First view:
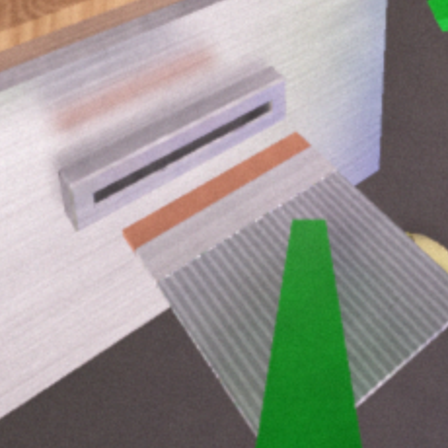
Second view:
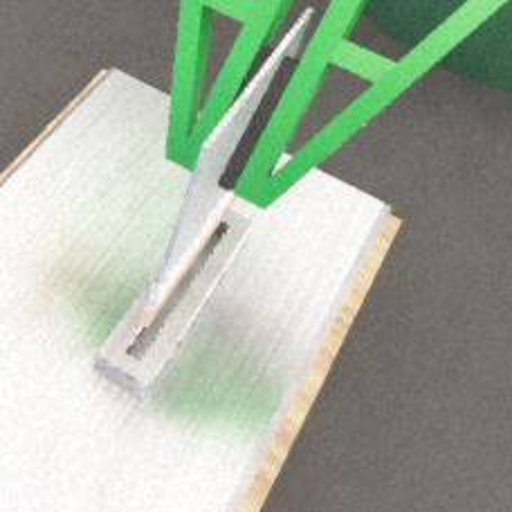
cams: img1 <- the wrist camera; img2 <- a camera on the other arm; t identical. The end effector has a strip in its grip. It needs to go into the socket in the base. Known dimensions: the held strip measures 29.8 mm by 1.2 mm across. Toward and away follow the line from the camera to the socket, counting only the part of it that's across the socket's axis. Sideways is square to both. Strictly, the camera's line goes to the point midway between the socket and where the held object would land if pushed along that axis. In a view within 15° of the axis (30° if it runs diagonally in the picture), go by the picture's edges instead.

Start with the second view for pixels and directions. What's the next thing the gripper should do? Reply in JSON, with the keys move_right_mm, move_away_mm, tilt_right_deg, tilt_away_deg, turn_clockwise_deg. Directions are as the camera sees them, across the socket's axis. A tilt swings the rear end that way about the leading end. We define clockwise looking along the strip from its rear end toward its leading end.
{"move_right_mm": 0.0, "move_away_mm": 0.0, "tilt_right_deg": 0, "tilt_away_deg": 0, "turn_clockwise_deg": 0}
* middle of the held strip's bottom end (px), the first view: [216, 179]
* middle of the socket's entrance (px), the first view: [190, 149]
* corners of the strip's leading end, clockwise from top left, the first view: [122, 229], [295, 131], [295, 137], [123, 235]
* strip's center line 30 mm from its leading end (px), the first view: [350, 334]
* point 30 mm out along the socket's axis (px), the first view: [311, 288]
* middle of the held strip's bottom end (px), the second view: [192, 255]
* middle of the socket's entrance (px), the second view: [181, 283]
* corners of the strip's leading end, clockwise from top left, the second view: [231, 192], [237, 196], [147, 327], [140, 323]
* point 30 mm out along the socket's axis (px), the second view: [231, 153]
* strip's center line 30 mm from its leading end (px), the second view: [247, 111]
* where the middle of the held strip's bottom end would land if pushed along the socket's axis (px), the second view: [181, 283]
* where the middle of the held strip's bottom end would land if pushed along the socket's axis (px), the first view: [190, 149]
